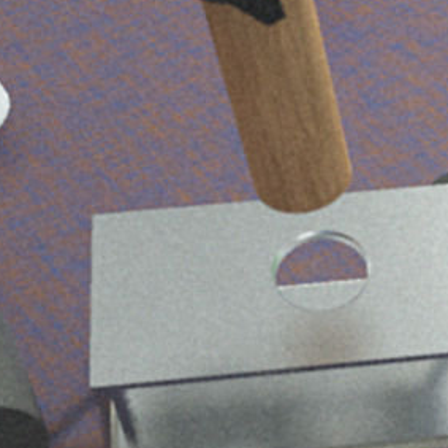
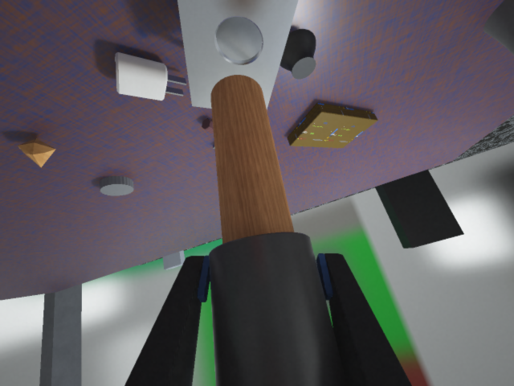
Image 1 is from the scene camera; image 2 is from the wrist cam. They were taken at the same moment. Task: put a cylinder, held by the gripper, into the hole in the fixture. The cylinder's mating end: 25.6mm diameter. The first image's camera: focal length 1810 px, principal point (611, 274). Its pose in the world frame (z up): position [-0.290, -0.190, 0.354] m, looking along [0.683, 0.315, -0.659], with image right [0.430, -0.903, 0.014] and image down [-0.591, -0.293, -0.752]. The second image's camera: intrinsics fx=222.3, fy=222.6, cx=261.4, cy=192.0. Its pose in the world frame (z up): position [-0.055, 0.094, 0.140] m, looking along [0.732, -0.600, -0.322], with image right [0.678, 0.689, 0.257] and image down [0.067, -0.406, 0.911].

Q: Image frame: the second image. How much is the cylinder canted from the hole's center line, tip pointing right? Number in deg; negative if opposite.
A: -7.6
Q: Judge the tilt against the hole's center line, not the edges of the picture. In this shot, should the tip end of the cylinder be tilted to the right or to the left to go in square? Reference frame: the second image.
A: It should be tilted to the right.
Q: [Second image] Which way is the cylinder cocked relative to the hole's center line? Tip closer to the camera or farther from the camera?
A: farther
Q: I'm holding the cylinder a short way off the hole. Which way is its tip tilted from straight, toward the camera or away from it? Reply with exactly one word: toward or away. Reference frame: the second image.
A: away
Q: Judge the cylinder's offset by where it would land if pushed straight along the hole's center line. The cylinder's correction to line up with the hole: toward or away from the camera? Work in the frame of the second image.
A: Away
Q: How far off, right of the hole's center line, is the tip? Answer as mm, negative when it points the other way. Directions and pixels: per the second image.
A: 0
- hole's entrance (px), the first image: (321, 270)
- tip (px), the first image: (303, 178)
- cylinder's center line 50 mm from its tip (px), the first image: (266, 32)
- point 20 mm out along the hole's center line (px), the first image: (315, 228)
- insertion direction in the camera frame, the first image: [-0.05, 0.57, 0.82]
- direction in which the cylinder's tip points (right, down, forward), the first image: [0.05, 0.66, 0.75]
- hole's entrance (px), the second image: (239, 43)
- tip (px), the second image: (237, 98)
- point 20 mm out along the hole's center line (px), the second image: (238, 68)
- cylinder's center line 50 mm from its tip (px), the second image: (251, 188)
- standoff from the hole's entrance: 42 mm
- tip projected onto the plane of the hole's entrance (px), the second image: (239, 40)
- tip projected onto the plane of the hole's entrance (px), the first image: (316, 270)
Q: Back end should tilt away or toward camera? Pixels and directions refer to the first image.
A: toward
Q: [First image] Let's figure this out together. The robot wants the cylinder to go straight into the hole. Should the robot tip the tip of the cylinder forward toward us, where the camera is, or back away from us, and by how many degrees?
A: Back away from us, 7.6 degrees.
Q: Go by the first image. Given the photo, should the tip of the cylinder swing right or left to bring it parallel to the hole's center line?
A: left
